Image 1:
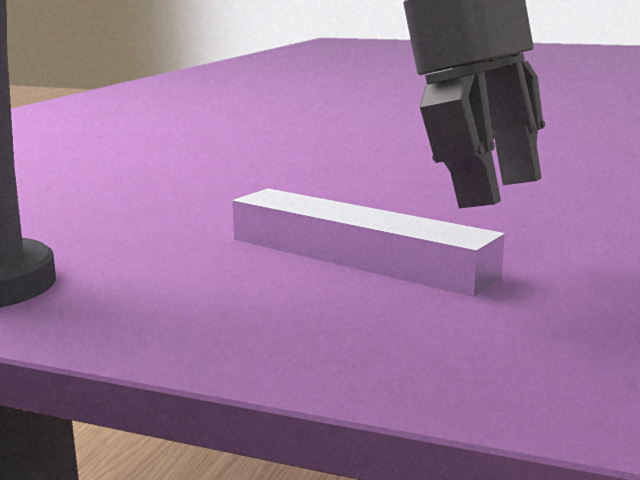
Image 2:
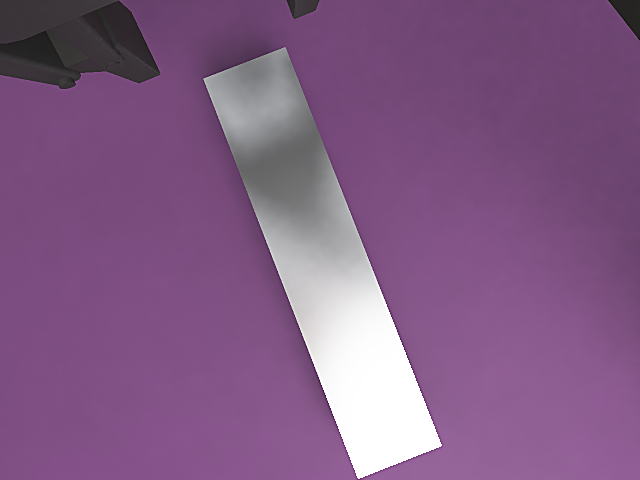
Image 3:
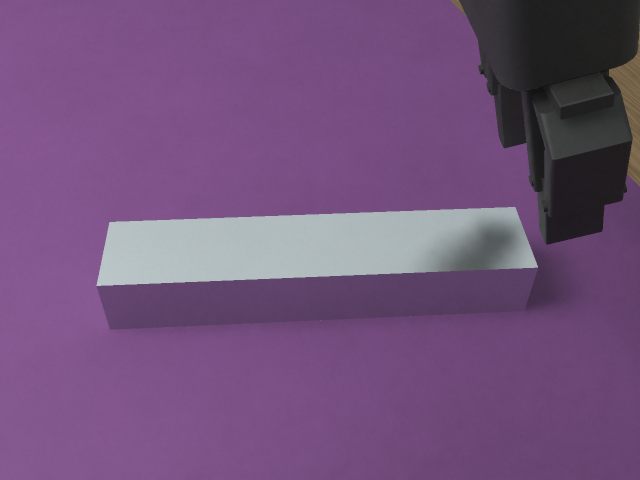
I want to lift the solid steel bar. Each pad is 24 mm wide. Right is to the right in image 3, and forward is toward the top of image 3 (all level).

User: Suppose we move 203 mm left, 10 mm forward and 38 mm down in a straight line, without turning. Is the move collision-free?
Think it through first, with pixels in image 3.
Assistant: Path of the gripper's tip: [546, 179] to [116, 221]
Height above the table: 63 mm to 25 mm
After 156 mm, a finger hits the solid steel bar at [189, 273].
Answer: No
